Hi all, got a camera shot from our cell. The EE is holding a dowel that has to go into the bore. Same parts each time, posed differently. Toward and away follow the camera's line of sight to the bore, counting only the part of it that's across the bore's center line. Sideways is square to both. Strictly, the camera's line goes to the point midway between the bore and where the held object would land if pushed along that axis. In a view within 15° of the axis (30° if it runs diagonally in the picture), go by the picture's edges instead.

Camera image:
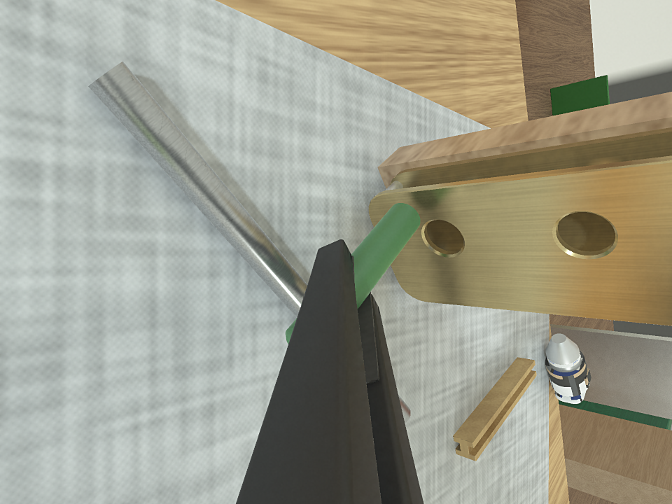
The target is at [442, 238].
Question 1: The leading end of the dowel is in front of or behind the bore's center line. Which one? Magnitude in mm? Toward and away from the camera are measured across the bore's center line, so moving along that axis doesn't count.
In front, 4.0 mm
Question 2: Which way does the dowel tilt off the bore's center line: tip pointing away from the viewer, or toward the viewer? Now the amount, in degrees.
Away, 2 degrees
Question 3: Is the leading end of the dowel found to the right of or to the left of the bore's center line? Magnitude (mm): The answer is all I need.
Left, 14.6 mm
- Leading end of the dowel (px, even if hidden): [405, 215]
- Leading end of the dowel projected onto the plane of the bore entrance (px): [414, 206]
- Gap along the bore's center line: 6.3 mm

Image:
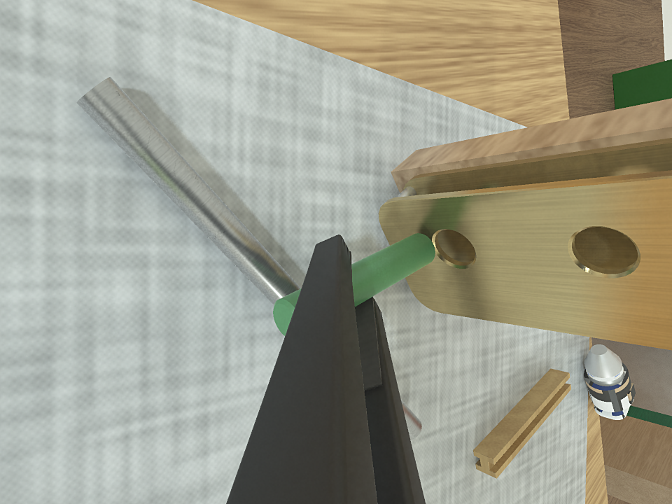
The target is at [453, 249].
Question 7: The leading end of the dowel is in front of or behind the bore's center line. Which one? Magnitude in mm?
Behind, 6.4 mm
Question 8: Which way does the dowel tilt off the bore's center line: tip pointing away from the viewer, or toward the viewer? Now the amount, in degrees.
Away, 14 degrees
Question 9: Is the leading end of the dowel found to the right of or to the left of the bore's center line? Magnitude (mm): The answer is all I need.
Left, 7.9 mm
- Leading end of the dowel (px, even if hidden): [422, 248]
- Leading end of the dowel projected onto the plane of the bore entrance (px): [426, 243]
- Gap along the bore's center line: 3.0 mm

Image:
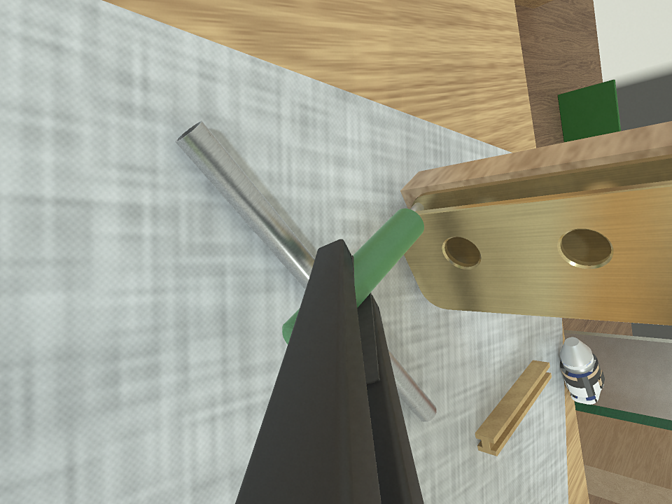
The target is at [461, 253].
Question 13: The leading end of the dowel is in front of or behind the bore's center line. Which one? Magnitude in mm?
In front, 20.2 mm
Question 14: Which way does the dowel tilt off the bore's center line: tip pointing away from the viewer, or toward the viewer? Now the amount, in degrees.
Away, 3 degrees
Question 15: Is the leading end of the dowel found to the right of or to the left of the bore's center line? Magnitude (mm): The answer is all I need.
Left, 21.6 mm
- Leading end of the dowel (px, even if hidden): [410, 221]
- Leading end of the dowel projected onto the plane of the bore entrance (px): [438, 188]
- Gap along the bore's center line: 22.8 mm

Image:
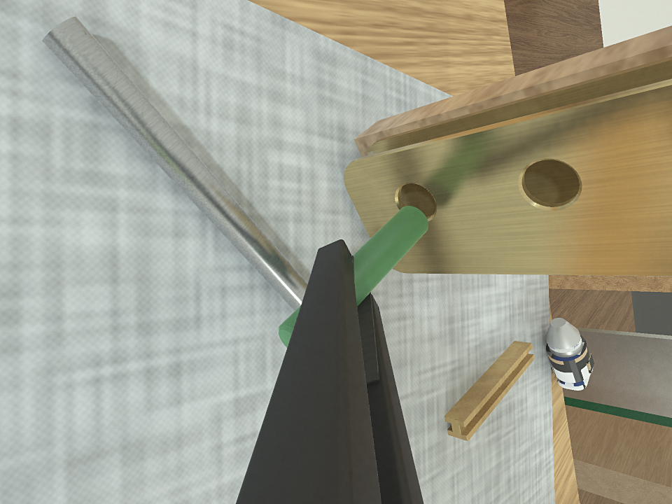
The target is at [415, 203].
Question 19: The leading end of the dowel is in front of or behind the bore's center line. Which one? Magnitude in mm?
In front, 1.6 mm
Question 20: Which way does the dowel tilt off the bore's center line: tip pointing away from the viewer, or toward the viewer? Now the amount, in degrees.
Toward, 1 degree
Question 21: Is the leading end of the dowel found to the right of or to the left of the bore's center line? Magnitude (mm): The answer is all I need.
Right, 3.4 mm
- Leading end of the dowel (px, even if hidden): [414, 219]
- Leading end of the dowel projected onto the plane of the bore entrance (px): [425, 207]
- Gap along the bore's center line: 7.8 mm

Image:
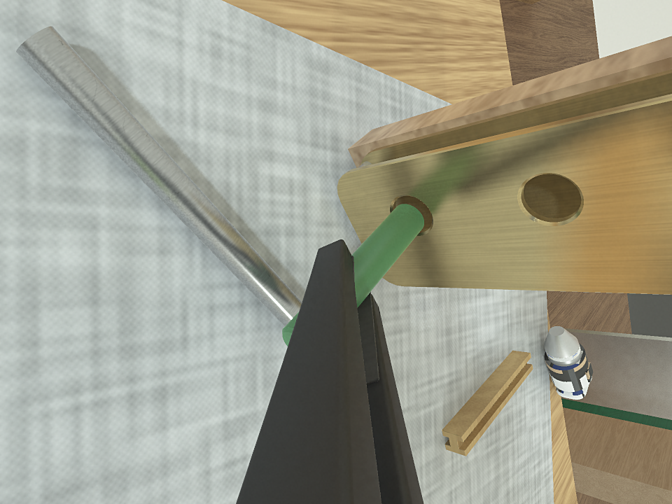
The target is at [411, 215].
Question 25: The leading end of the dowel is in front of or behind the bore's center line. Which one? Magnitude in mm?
0.0 mm
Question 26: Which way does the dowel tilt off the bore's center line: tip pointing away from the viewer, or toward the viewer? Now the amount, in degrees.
0 degrees
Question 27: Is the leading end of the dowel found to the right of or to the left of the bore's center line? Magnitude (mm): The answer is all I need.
0.0 mm
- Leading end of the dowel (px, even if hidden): [410, 217]
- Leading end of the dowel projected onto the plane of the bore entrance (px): [411, 215]
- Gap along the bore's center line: 0.7 mm

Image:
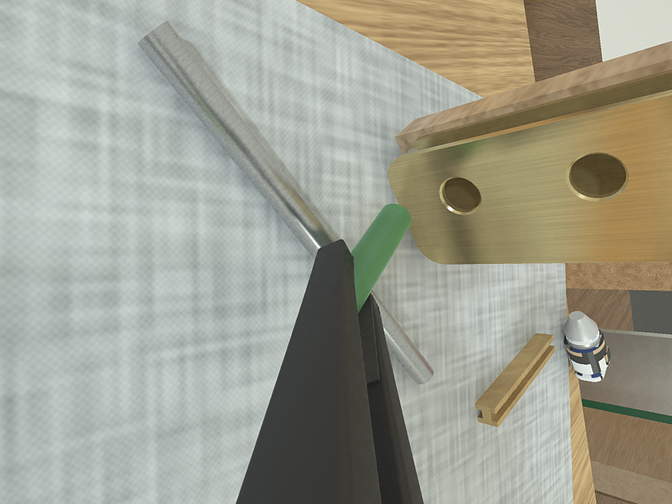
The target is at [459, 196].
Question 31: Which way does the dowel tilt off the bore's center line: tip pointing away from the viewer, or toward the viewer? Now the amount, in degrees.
Away, 7 degrees
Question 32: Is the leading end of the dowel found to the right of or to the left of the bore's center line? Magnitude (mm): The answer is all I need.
Left, 12.5 mm
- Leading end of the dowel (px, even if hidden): [396, 216]
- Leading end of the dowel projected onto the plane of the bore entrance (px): [428, 181]
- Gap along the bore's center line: 24.7 mm

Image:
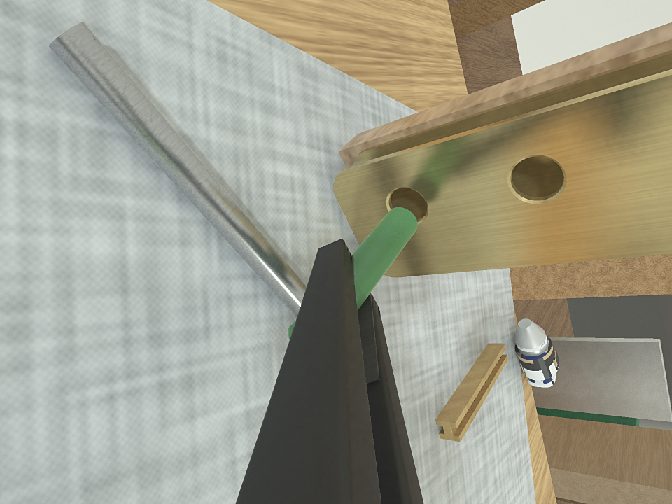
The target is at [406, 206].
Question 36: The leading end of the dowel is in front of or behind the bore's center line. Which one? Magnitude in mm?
In front, 2.3 mm
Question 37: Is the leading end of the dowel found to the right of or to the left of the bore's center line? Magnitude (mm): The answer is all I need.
Right, 1.7 mm
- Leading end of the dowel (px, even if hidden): [403, 220]
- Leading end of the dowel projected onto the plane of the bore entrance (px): [413, 205]
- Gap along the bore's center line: 10.5 mm

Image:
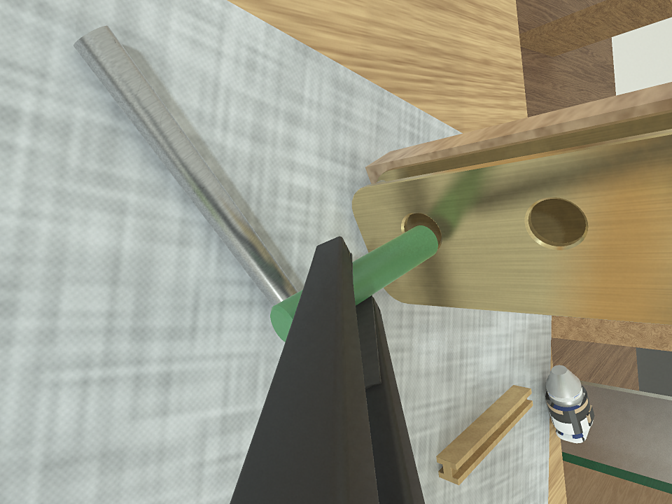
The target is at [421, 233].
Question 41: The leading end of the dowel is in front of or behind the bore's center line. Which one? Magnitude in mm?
In front, 3.0 mm
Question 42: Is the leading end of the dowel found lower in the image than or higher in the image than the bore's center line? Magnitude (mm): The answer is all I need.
Lower, 2.8 mm
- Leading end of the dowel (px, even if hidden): [425, 240]
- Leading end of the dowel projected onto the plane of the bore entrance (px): [431, 234]
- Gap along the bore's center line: 4.1 mm
